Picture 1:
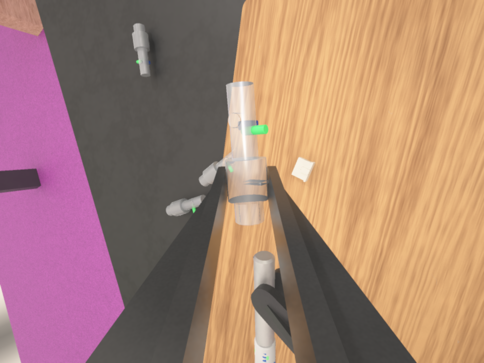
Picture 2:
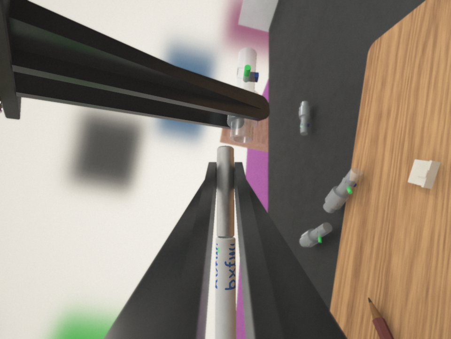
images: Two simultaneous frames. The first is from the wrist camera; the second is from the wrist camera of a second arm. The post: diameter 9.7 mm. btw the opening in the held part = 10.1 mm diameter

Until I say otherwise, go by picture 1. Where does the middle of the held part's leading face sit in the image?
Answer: (250, 220)
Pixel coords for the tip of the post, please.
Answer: (264, 255)
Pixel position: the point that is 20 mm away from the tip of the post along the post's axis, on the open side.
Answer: (263, 215)
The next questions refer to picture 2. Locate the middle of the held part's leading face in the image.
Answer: (241, 139)
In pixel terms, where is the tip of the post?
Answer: (225, 147)
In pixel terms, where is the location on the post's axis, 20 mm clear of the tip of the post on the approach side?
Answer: (225, 113)
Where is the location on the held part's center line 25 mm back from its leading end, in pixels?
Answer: (243, 104)
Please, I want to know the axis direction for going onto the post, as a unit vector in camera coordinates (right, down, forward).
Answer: [0.00, 0.99, -0.16]
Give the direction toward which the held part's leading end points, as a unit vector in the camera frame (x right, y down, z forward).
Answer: [-0.09, 0.96, -0.28]
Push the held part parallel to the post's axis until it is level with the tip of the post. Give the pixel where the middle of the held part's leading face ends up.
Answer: (241, 153)
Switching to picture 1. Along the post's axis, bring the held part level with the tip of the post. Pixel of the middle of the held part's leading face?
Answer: (250, 236)
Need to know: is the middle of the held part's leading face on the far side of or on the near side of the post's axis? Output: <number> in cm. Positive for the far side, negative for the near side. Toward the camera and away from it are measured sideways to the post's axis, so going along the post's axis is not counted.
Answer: 1.7
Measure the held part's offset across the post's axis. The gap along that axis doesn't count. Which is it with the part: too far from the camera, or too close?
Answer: Too far from the camera, 17 mm.
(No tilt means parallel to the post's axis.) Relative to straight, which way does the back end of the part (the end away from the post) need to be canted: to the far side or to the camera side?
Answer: Camera side
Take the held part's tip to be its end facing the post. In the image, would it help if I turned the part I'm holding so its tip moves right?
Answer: No
